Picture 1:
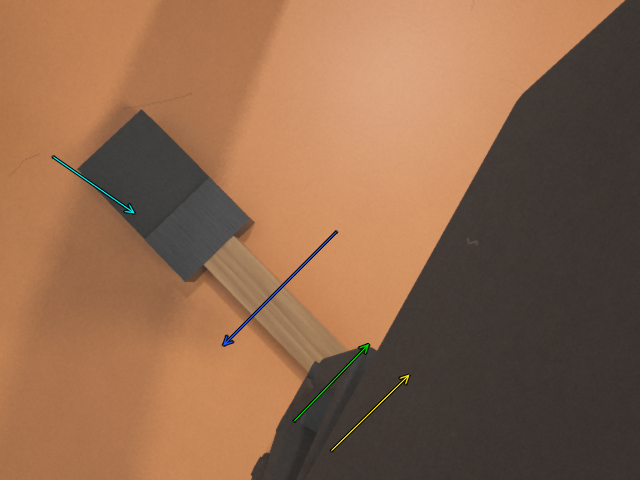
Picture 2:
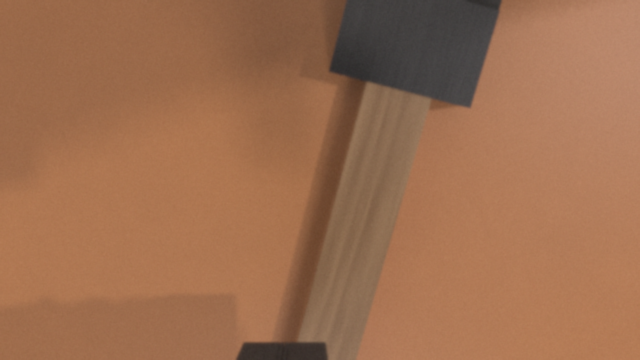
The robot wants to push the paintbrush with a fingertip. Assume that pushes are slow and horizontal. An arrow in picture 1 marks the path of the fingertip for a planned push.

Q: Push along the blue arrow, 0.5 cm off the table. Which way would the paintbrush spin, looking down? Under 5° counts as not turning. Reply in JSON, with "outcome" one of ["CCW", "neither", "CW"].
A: {"outcome": "CW"}
